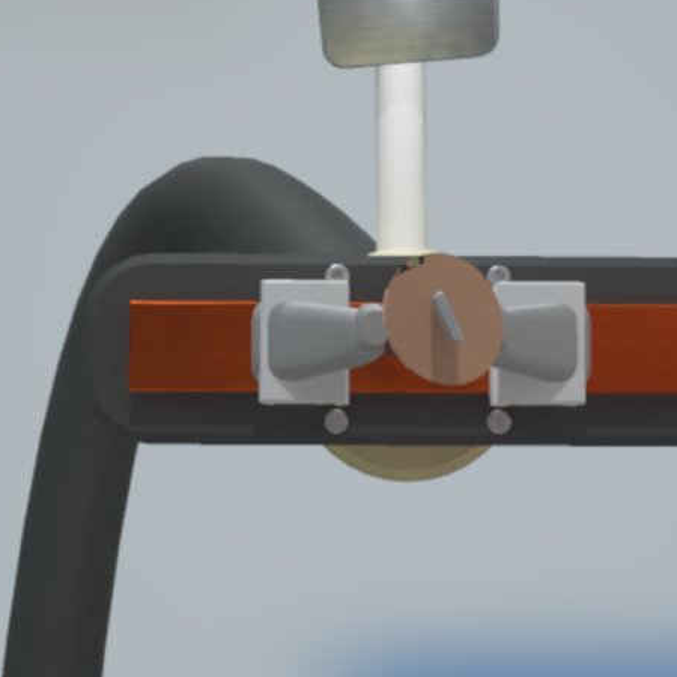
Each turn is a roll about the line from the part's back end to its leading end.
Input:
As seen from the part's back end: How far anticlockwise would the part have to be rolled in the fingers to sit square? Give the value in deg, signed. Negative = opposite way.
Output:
25
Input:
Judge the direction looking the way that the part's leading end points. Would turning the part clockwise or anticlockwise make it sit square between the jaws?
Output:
Anticlockwise
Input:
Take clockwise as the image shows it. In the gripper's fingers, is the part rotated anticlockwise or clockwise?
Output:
Anticlockwise
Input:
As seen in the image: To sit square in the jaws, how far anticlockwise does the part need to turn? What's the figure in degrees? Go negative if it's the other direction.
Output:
-25
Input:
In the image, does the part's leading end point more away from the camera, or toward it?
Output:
Toward
